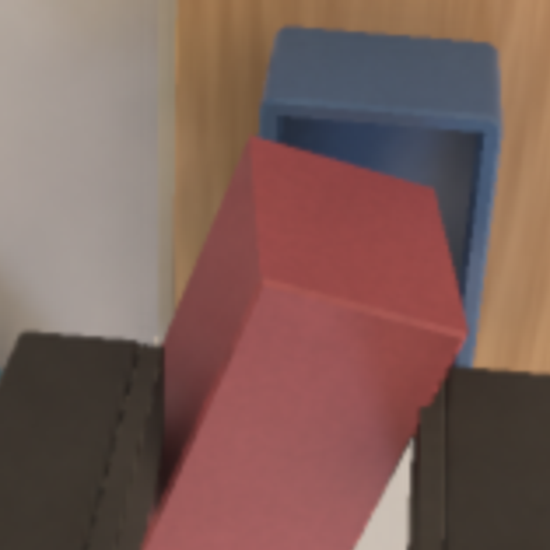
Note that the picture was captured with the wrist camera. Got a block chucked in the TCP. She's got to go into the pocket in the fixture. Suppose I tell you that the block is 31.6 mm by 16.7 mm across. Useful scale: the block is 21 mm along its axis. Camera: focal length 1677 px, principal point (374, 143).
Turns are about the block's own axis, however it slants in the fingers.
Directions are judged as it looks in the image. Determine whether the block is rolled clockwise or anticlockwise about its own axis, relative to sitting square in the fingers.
clockwise
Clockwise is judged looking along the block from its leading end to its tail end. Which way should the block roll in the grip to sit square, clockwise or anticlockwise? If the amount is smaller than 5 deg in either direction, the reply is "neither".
clockwise
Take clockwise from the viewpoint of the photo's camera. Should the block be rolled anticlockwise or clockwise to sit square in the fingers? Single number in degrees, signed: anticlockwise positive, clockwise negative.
18
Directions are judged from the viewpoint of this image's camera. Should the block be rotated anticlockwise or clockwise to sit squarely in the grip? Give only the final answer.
anticlockwise
